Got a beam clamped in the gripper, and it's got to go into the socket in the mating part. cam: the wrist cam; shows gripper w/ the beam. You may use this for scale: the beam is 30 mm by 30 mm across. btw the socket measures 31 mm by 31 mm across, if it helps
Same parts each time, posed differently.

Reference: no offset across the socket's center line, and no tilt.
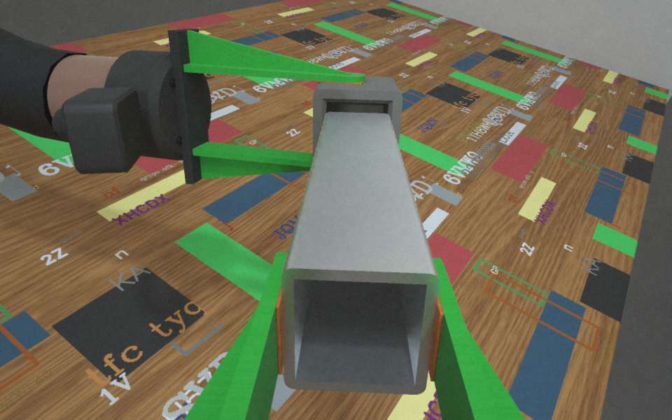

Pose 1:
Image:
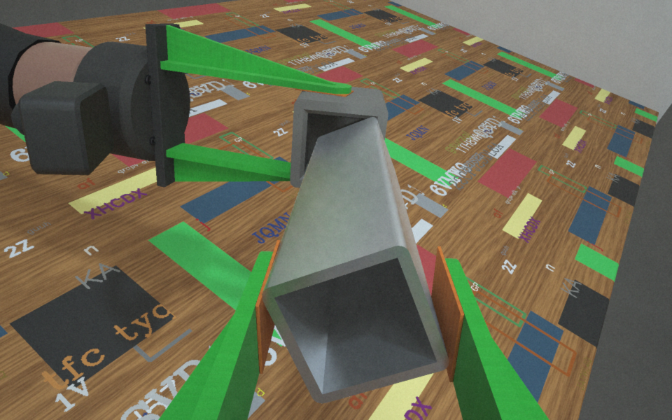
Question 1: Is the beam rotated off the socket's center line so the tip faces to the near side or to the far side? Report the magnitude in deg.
3° to the far side

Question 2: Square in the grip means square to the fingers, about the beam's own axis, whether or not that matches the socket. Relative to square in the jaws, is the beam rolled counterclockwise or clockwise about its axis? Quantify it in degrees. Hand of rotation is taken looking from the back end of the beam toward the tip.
23° counterclockwise

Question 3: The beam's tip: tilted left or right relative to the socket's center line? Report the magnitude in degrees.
0°

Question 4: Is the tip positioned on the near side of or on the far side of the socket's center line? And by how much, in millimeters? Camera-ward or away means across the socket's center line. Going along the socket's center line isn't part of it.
2.1 mm to the far side

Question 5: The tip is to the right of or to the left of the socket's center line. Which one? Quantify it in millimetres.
9.3 mm right

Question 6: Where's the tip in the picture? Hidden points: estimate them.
[356, 156]
